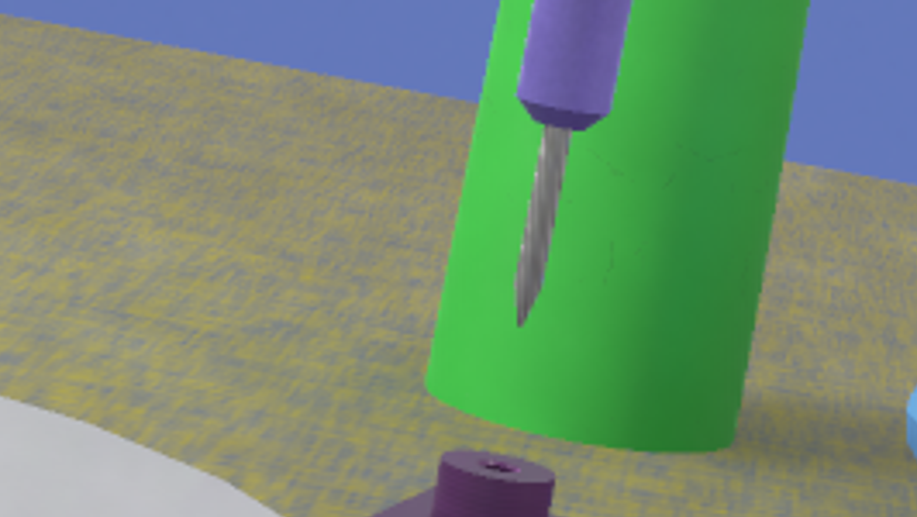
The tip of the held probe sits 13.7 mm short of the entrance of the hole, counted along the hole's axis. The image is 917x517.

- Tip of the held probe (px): [520, 327]
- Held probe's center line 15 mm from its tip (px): [549, 173]
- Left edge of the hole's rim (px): [479, 462]
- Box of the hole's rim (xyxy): [479, 461, 517, 471]
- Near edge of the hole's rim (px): [497, 470]
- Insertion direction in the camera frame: [-0.18, 0.97, 0.16]
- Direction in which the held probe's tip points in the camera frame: [-0.19, 0.97, 0.15]
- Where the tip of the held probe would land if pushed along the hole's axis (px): [494, 465]
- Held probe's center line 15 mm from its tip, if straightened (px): [548, 173]
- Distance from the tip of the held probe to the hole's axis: 0 mm
